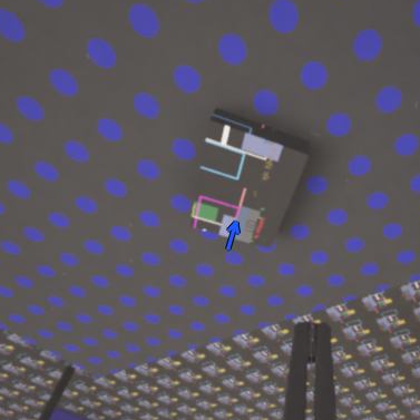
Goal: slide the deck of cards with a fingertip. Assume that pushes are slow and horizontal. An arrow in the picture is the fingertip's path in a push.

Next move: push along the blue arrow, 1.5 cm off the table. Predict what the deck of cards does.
It slides along with almost no turn.
